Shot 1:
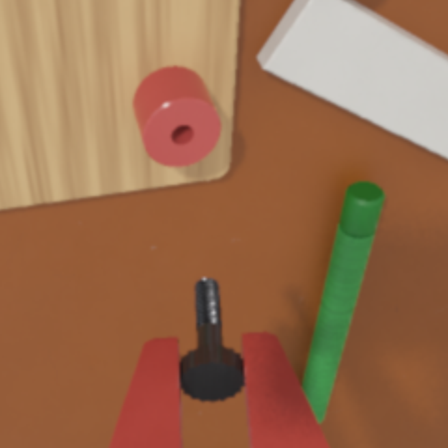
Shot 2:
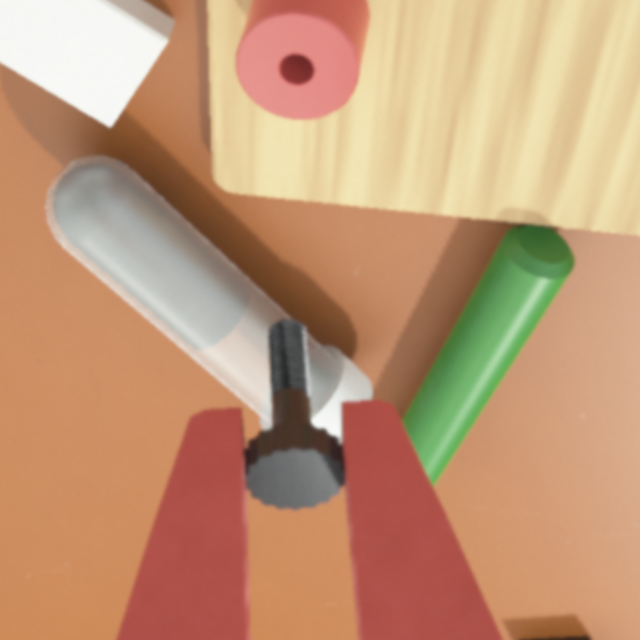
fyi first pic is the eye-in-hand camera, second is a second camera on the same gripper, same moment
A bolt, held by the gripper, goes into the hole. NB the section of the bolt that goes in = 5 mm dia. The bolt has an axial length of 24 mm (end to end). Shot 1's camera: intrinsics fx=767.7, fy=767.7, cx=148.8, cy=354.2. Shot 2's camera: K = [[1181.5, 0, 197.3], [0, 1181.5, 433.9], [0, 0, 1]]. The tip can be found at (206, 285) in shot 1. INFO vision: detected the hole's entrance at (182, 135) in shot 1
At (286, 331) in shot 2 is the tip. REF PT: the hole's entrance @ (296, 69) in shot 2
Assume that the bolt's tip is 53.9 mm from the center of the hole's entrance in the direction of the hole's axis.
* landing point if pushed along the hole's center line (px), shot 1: (155, 130)
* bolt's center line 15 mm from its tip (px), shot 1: (210, 343)
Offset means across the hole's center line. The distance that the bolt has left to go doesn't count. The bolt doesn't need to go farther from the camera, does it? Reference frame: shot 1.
Yes, it does.
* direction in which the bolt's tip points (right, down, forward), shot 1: [0.01, -0.78, 0.63]
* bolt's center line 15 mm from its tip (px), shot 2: (291, 420)
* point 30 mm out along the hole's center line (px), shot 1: (210, 213)
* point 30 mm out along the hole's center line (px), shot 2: (265, 192)
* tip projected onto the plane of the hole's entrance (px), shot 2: (337, 86)
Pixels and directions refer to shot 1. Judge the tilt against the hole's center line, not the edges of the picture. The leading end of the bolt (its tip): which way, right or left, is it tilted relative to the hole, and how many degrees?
Right, 11°
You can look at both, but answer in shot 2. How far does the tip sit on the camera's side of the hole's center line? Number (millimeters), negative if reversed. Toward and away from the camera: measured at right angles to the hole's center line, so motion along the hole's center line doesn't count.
-1
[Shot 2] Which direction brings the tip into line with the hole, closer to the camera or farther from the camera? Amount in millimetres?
1 mm closer
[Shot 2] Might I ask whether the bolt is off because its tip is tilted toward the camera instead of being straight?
No
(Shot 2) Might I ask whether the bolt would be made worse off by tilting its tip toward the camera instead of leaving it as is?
No
